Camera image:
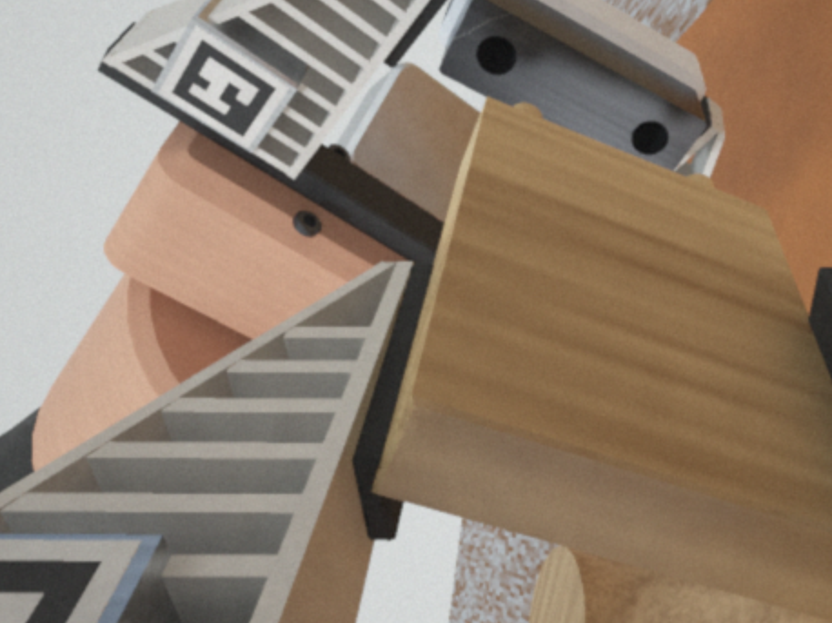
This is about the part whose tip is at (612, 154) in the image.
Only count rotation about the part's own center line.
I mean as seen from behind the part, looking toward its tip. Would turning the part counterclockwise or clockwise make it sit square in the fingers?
counterclockwise
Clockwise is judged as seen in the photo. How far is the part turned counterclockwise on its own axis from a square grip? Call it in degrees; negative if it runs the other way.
-23
